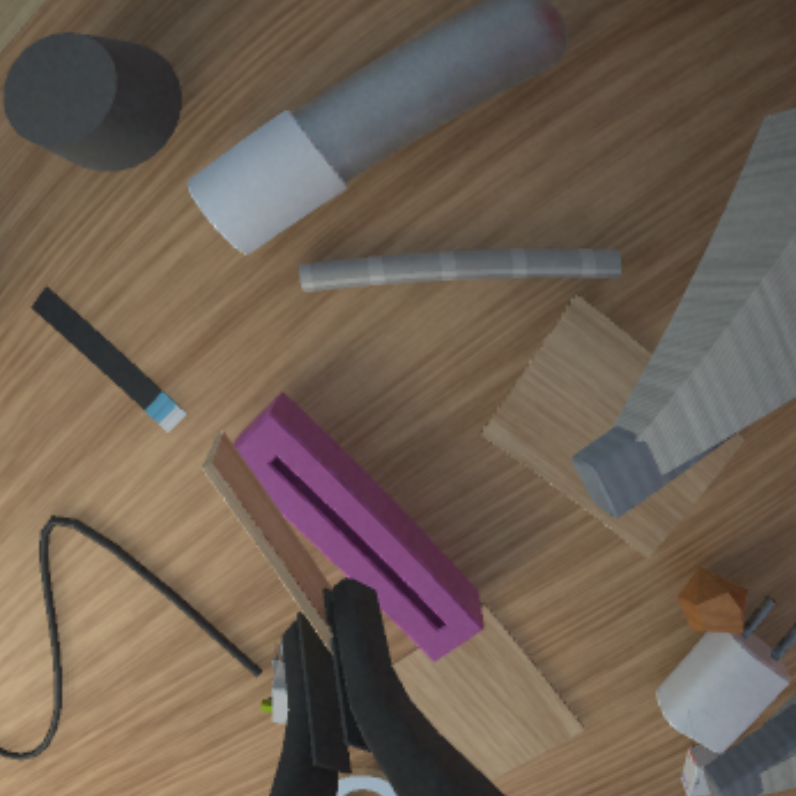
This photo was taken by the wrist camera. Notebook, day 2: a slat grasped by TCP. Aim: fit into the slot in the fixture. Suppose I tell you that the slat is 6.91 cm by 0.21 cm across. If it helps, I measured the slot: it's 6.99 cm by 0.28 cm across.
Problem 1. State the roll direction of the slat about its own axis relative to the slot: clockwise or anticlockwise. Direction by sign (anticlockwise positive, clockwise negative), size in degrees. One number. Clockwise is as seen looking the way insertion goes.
-12
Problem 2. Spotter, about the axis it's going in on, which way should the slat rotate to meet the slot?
Counterclockwise
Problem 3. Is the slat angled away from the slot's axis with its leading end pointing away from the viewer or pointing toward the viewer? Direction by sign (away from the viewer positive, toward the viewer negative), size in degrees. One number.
14
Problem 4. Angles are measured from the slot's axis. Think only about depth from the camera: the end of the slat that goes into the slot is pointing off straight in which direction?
Away from the camera
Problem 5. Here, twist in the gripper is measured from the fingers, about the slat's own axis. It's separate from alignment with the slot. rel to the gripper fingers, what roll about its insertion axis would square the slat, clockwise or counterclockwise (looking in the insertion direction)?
counterclockwise
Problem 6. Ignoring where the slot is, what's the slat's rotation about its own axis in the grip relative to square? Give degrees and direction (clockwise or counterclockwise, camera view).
18° clockwise
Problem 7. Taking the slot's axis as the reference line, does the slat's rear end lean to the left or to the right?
right
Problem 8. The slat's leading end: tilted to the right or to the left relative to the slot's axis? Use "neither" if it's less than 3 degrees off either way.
left
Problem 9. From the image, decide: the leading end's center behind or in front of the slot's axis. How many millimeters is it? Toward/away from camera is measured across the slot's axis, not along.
9.6 mm in front
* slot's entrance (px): (363, 547)
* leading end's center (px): (304, 554)
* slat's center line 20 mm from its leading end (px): (312, 581)
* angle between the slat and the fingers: 29 degrees
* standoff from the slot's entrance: 28.0 mm
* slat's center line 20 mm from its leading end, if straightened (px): (292, 598)
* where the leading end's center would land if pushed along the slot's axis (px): (317, 507)
